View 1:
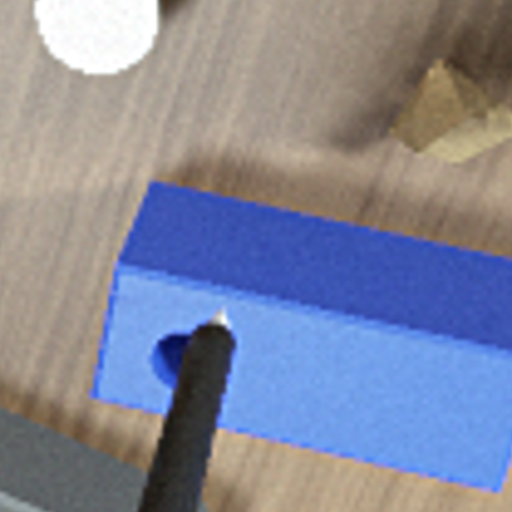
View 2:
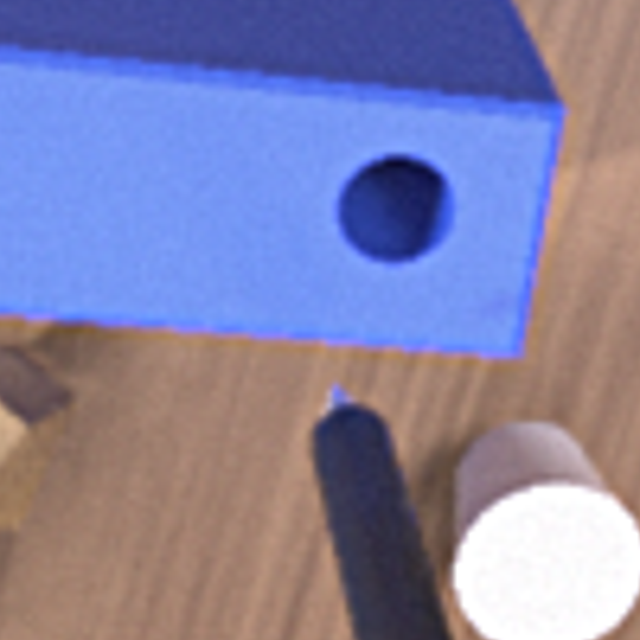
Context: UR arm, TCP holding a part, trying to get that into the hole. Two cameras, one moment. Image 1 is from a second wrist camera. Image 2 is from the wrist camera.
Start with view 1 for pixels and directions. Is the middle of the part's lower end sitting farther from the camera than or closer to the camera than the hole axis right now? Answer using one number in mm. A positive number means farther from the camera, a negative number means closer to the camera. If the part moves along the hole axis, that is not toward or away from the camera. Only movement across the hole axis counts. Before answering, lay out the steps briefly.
View 1: leading end at (221, 309), hole at (184, 362)
View 2: leading end at (336, 391), hole at (396, 209)
Let g be the gap along the axis, d the offset away from view 1's camera, and s the offset to the right in view 1
s ≈ 3.6 mm
In view 1 it looks -9.2 mm out along the axis: 0.46 g + 0.89 d - 0.01 s = -9.2
In view 2 it looks 14.1 mm out along the axis: 0.4 g - 0.83 d - 0.38 s = 14.1
Solving: g = 8.3 mm, d = -14.6 mm
So: -14.6
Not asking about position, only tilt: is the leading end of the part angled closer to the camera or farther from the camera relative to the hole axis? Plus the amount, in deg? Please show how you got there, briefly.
Leading end at (221, 309)
30 mm back along its center line: (193, 412)
If it were straight, that would be at (199, 402)
The difference has a component of 11.3 px farther from the camera
At about 6.56 px/mm, that's 11.3 / 6.56 = 1.7 mm
Its back end leans asin(1.7 / 30) = 3° that way, so its leading end points closer to the camera
So: Closer, 3 deg
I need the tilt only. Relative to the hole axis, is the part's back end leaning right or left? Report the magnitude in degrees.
Left, 1 deg
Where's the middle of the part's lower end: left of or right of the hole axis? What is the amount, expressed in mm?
Right, 3.6 mm
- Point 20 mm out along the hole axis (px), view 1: (167, 422)
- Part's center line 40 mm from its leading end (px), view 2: (395, 610)
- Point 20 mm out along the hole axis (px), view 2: (422, 303)
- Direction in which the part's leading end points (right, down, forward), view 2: [-0.18, -0.33, 0.93]
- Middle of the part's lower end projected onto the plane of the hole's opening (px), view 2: (328, 350)
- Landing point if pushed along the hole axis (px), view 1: (226, 287)
